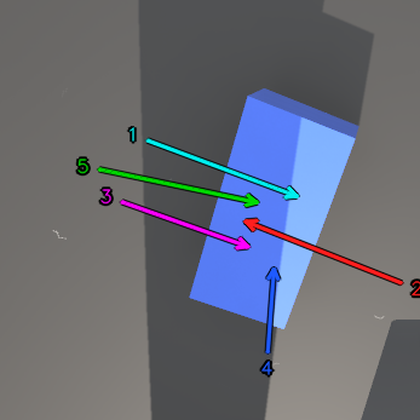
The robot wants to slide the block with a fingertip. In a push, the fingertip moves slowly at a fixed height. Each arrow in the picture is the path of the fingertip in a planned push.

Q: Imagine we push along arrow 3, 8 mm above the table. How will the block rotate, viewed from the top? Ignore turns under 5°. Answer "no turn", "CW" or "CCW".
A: CCW
